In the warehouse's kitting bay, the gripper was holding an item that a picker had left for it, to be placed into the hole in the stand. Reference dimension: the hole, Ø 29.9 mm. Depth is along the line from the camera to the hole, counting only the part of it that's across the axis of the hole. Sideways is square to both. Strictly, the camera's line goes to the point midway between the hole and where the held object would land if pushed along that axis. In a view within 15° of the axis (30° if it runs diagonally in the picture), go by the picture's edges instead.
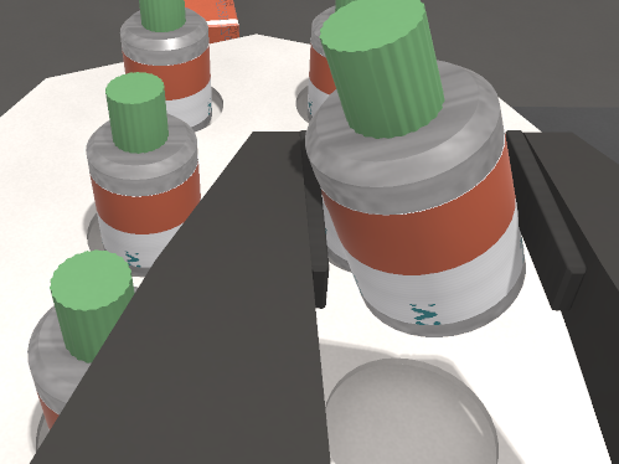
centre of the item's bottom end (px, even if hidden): [441, 278]
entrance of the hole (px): [409, 429]
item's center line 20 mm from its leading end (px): [413, 178]
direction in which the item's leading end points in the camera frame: [0.34, 0.73, 0.59]
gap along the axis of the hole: 37 mm
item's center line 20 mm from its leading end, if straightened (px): [466, 171]
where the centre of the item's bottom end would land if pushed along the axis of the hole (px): [407, 421]

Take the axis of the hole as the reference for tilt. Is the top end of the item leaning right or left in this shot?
Left.

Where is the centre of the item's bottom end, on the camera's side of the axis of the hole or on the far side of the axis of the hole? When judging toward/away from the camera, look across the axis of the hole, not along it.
far side

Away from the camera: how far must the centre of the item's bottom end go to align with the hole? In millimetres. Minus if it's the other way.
-1
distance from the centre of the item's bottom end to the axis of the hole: 2 mm
